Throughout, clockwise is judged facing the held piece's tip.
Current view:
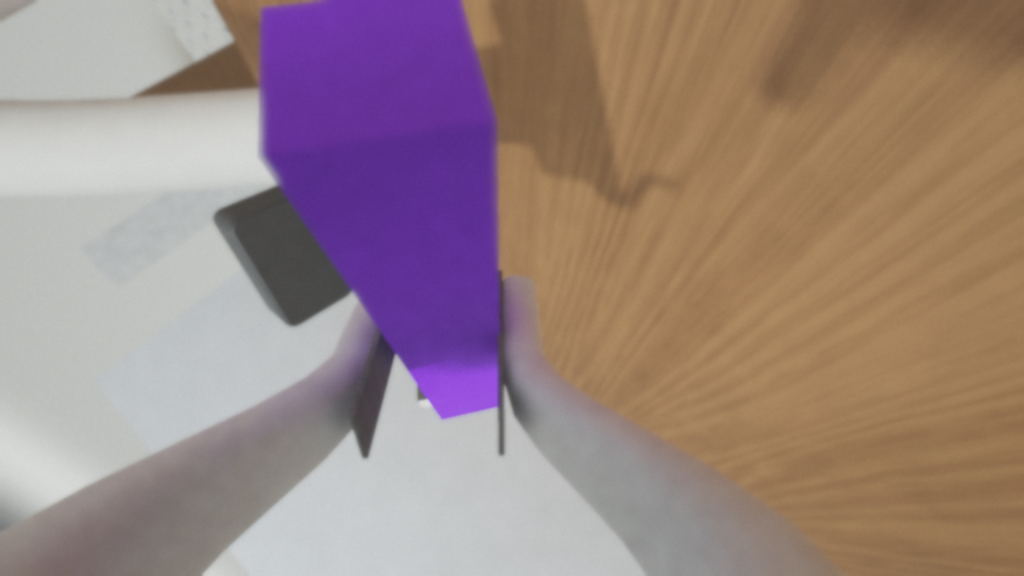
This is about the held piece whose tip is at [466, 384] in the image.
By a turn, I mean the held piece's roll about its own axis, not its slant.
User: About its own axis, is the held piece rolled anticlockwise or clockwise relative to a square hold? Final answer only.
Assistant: clockwise
